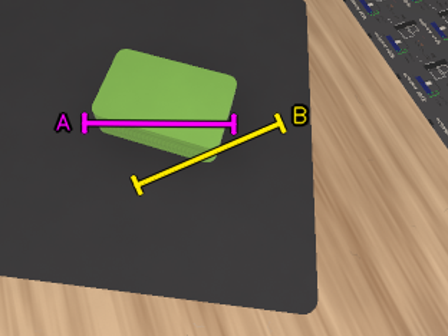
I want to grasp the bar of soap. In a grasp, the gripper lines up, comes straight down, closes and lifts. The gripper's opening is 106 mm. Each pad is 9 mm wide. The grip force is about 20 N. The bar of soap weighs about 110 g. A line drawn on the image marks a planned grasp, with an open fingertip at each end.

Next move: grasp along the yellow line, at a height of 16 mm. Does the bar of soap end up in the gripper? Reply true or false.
false
